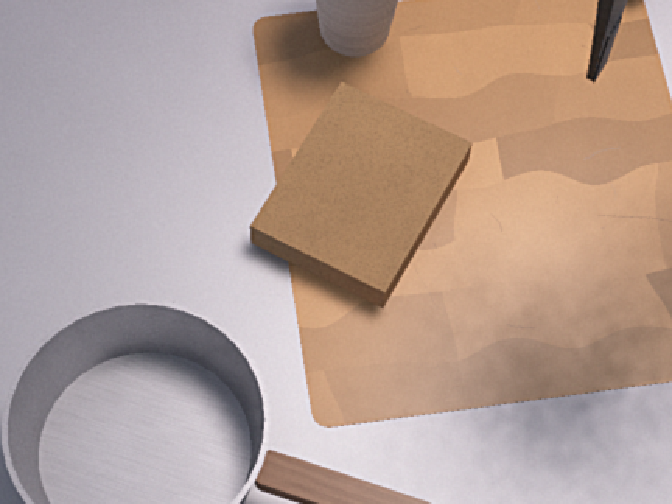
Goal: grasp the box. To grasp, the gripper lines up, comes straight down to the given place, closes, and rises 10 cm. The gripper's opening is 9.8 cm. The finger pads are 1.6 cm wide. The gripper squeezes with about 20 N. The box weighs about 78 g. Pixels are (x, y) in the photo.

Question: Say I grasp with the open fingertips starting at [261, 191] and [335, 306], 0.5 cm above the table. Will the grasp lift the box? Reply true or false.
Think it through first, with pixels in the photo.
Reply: Way in: clear.
The fingers overlap it by 2.0 cm from their tips.
They meet a corner or a slope.
That's too steep for friction to hold.
Answer: false
